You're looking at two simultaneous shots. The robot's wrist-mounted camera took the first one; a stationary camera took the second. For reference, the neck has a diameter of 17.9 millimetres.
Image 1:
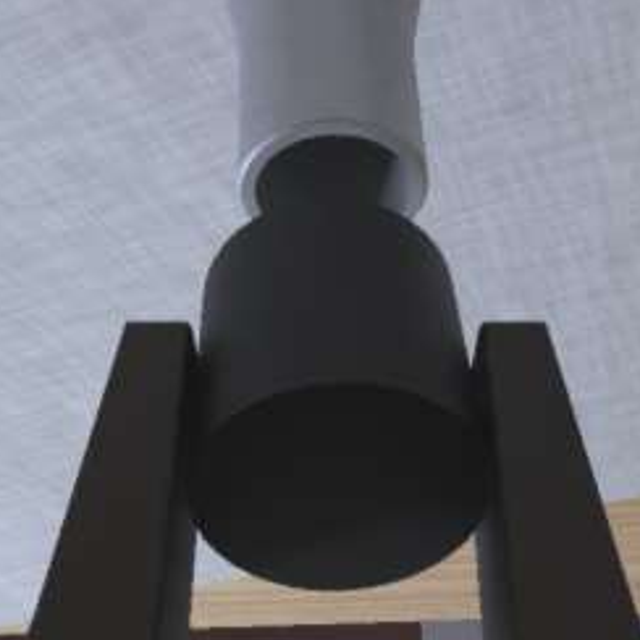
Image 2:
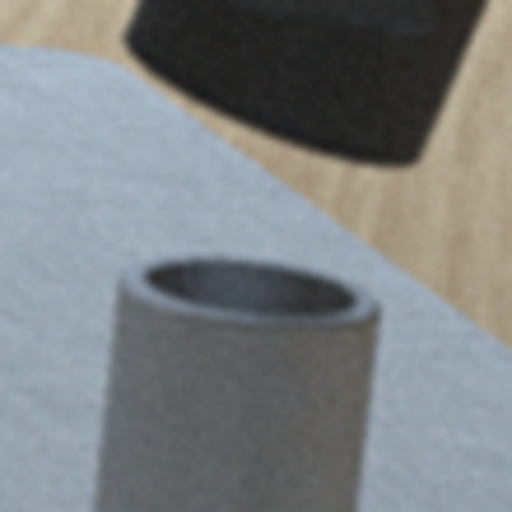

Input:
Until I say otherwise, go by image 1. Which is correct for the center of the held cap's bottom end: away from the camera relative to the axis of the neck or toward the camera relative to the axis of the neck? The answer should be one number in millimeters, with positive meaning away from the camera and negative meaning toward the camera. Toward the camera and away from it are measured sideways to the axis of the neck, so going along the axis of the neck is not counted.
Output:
+0.1

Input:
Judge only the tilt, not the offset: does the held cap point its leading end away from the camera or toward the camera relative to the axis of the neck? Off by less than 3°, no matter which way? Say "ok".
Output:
away

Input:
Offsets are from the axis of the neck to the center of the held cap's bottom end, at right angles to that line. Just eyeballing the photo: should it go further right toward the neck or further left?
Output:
It should go further right.

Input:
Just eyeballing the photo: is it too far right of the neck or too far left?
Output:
It's too far left.
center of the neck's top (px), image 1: (333, 192)
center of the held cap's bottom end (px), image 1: (328, 303)
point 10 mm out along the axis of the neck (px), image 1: (337, 276)
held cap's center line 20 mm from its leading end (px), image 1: (338, 470)
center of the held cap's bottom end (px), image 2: (270, 100)
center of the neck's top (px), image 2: (250, 288)
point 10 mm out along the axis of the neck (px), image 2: (266, 145)
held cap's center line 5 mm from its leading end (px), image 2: (298, 33)
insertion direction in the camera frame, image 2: [-0.08, 0.97, 0.23]
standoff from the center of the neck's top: 12.9 mm
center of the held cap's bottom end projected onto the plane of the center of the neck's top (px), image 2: (249, 284)
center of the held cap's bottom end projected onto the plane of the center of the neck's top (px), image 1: (323, 193)

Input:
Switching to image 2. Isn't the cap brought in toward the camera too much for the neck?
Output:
No

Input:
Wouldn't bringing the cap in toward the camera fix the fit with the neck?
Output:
Yes
